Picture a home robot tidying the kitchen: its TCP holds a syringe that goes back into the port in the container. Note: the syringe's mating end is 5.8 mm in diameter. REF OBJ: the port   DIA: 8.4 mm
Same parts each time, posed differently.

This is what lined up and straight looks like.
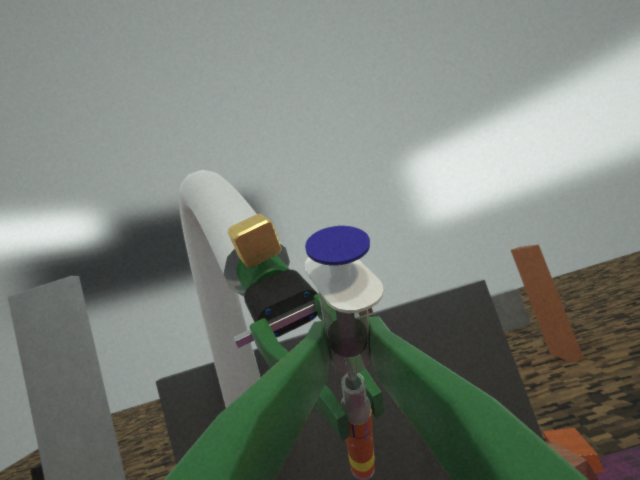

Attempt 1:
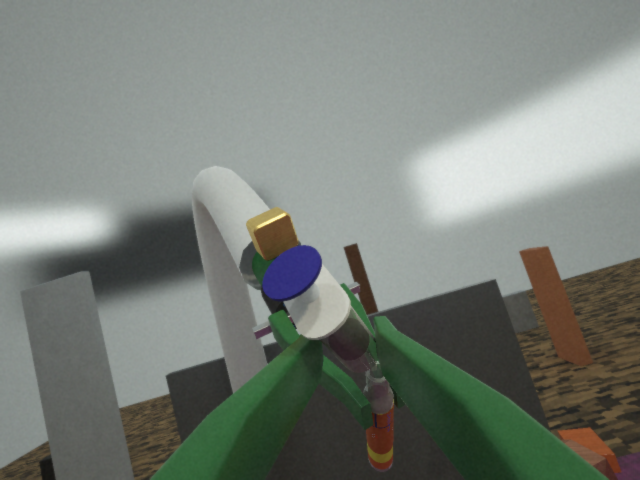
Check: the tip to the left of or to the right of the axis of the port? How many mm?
left, 2.2 mm
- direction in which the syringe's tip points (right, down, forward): [0.46, 0.66, 0.60]

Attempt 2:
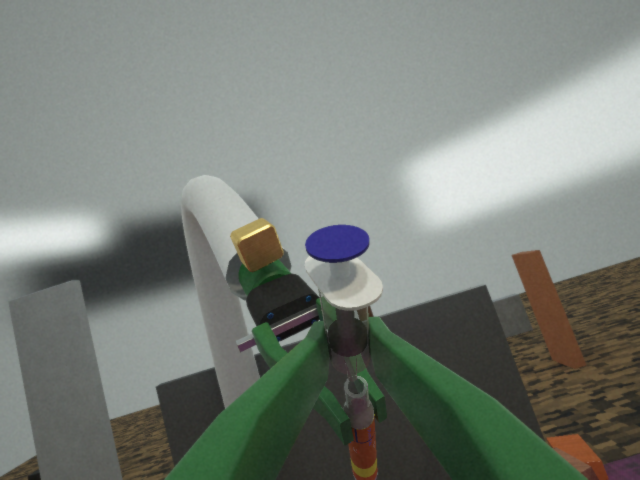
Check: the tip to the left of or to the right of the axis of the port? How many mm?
left, 1.3 mm
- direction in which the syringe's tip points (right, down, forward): [0.13, 0.84, 0.53]

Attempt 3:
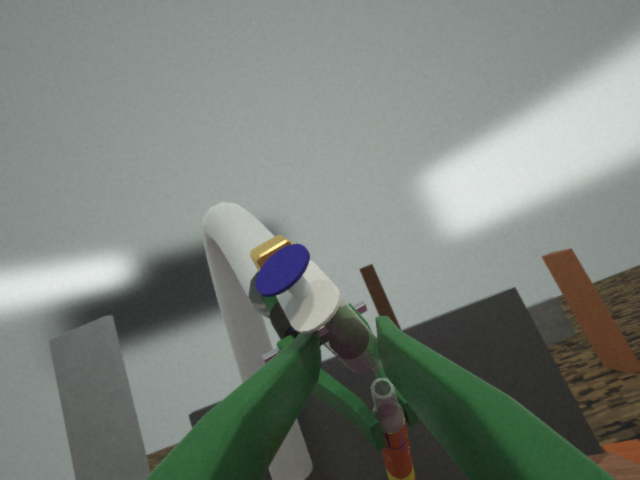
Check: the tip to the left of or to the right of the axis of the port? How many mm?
left, 0.2 mm
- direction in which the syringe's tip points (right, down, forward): [0.54, 0.66, 0.52]

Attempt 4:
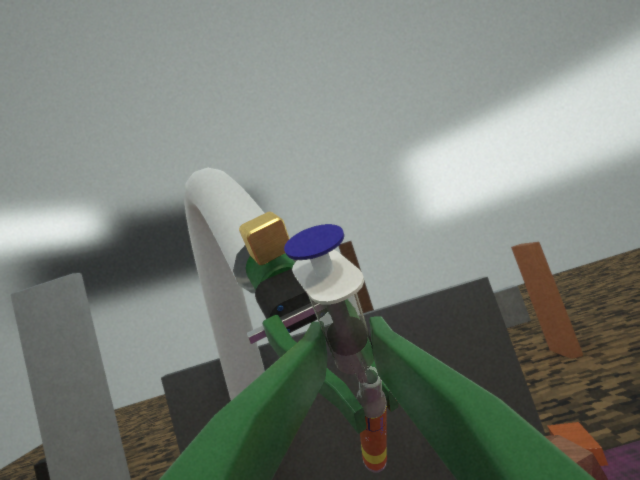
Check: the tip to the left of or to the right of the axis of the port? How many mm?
left, 3.8 mm
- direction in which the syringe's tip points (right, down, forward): [0.29, 0.85, 0.45]

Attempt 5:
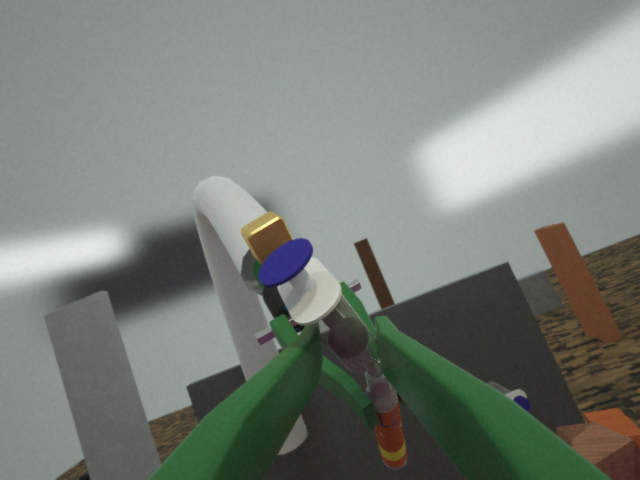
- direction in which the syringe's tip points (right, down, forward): [0.51, 0.71, 0.48]
